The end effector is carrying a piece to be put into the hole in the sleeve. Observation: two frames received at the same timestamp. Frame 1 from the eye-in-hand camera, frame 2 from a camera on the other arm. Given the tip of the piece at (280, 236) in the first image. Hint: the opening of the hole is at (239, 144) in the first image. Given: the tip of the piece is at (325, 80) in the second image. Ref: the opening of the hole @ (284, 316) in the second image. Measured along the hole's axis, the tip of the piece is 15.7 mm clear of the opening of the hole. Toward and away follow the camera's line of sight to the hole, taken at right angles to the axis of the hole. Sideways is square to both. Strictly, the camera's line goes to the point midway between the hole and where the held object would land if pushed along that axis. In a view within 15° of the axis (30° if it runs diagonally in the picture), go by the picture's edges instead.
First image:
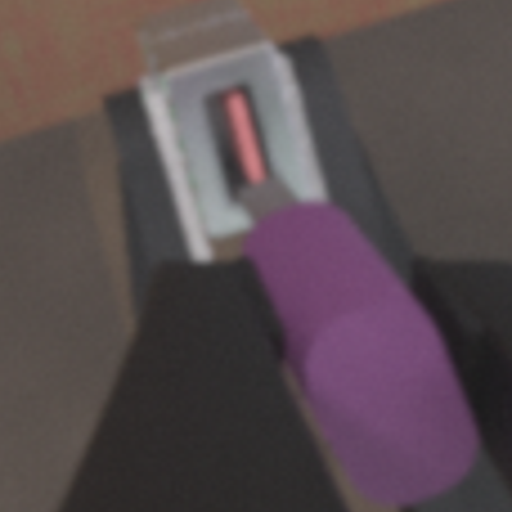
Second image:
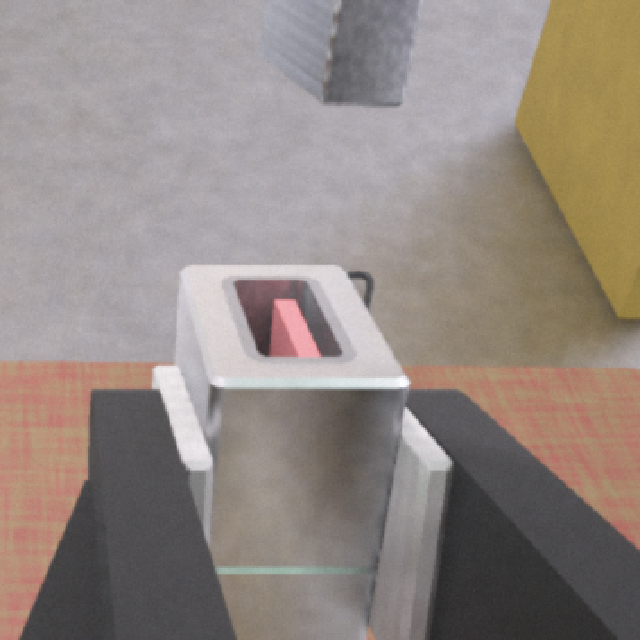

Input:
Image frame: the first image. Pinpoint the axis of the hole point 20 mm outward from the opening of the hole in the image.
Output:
(279, 216)
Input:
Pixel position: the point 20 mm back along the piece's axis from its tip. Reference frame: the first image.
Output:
(340, 327)
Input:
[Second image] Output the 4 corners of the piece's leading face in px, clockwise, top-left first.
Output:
(256, 56), (329, 58), (405, 107), (321, 106)
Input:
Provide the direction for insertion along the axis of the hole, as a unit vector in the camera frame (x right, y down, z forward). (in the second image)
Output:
[0.00, 0.86, 0.52]
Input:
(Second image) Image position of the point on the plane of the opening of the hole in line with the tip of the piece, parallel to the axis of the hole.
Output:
(295, 341)
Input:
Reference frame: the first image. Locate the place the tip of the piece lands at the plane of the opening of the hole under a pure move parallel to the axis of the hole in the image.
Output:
(249, 178)
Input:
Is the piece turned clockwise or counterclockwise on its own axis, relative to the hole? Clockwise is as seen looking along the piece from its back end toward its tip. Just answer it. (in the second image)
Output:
counterclockwise
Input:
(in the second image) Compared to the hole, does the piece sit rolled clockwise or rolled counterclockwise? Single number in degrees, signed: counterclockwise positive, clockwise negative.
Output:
+7
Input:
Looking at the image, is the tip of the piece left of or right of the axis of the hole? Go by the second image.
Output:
right
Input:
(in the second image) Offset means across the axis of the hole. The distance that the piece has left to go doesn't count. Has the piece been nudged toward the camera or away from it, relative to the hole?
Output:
Toward it
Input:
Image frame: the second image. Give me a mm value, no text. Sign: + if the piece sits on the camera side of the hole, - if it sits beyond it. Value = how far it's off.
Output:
3.8
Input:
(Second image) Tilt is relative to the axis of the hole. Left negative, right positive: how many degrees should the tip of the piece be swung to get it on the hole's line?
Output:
2°
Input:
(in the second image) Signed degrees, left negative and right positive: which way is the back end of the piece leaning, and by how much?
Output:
+2°
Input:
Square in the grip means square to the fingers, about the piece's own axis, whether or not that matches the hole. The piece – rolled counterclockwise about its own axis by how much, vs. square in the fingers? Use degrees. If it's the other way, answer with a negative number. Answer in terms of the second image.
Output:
+25
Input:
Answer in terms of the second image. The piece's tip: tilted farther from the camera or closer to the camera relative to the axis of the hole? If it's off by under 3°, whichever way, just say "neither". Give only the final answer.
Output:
neither
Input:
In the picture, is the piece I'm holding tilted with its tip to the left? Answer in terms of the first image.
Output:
Yes
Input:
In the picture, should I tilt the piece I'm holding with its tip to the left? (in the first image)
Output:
No
